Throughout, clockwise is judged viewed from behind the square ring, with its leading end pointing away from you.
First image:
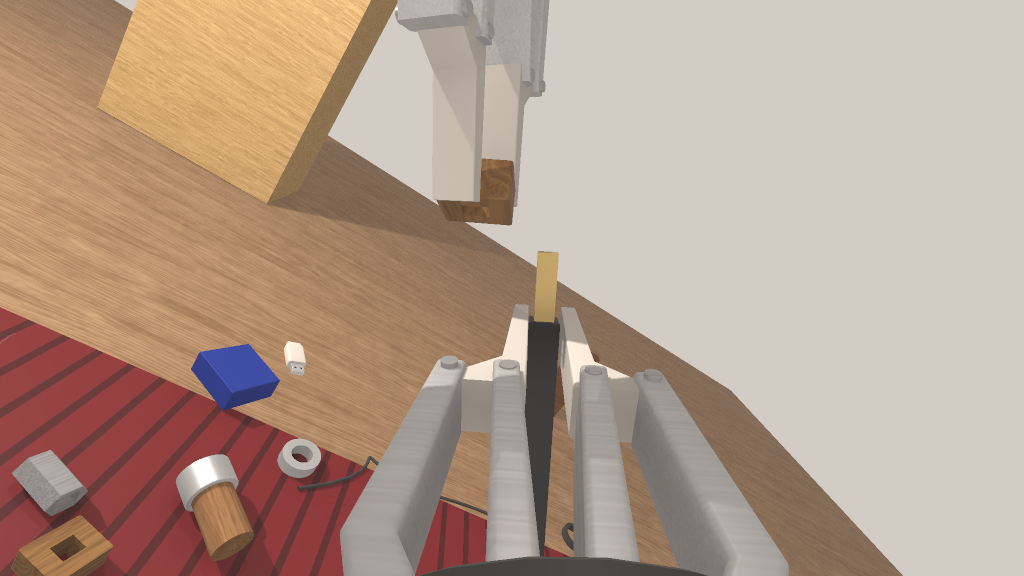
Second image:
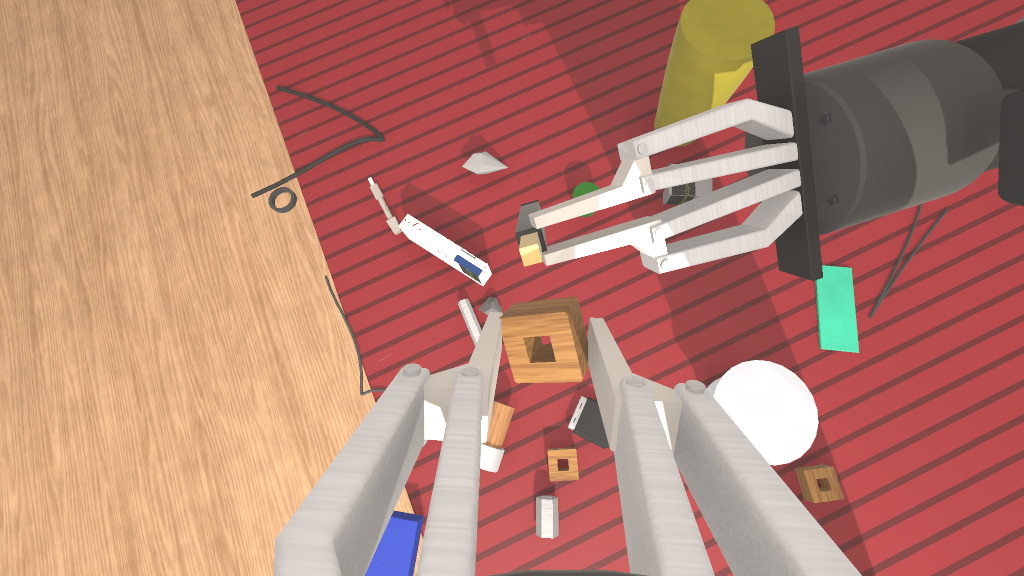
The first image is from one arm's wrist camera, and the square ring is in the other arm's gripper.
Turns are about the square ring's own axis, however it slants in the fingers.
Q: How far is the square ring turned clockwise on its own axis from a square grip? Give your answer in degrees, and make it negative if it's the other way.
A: -17.9
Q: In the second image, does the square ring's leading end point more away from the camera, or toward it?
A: Away
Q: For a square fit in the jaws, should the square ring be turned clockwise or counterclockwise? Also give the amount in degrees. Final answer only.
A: 17.9 degrees clockwise
